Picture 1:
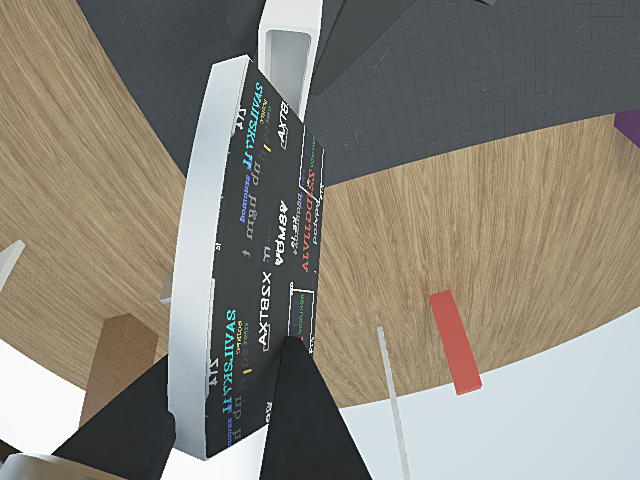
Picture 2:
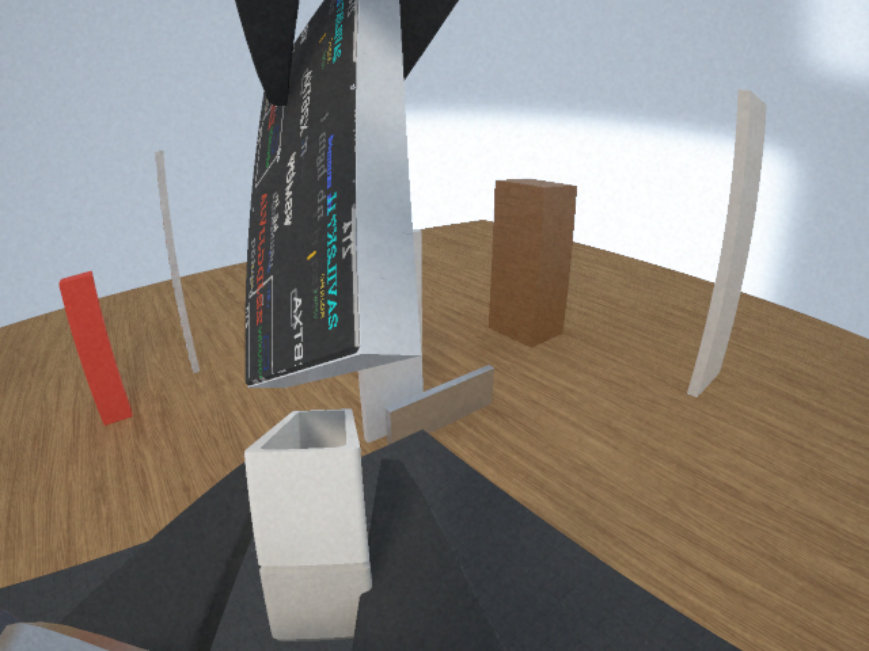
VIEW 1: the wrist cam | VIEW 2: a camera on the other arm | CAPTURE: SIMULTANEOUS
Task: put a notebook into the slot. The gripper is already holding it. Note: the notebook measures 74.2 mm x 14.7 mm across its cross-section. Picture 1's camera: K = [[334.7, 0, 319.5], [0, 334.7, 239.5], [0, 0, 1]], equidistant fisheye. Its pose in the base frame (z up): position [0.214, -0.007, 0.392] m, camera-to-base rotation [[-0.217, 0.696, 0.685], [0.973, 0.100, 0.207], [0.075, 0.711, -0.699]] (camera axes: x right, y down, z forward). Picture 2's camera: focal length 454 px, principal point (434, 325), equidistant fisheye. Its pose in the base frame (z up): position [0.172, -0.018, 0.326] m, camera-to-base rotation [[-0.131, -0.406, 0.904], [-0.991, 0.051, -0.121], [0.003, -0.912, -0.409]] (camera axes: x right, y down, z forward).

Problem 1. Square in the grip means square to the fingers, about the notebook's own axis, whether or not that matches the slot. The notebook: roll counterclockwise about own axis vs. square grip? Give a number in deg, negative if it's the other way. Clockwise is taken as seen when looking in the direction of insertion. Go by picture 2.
+20

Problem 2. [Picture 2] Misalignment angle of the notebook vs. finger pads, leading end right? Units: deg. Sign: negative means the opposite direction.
-1

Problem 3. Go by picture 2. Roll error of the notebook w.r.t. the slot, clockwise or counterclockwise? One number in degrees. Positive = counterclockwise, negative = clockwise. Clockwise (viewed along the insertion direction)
+27

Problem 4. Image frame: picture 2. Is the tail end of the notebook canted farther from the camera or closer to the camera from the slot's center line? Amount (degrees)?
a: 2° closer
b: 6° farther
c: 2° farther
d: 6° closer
b

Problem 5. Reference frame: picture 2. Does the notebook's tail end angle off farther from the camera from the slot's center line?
Yes

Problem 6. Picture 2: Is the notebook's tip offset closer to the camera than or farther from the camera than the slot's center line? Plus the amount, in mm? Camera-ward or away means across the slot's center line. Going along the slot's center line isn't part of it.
Closer, 4.1 mm

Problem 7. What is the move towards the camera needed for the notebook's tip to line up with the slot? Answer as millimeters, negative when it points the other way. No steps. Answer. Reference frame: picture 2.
-4.1

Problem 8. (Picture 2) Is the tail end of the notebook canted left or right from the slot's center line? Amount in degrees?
0°
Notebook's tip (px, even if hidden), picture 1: (280, 115)
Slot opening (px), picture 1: (282, 98)
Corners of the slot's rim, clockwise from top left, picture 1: (265, 28), (312, 33), (294, 146), (264, 143)
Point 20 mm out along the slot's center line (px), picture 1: (277, 137)
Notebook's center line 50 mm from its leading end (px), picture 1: (266, 241)
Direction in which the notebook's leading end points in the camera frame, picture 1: [0.06, -0.98, 0.17]
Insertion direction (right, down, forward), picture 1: [0.05, -0.96, 0.27]
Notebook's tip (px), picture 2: (310, 376)
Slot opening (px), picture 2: (315, 423)
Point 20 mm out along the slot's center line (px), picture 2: (311, 345)
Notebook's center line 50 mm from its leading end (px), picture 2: (310, 192)
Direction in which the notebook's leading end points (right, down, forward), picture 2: [0.07, 0.98, -0.19]
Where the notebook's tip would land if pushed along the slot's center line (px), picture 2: (313, 425)
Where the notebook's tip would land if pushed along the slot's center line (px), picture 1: (283, 92)
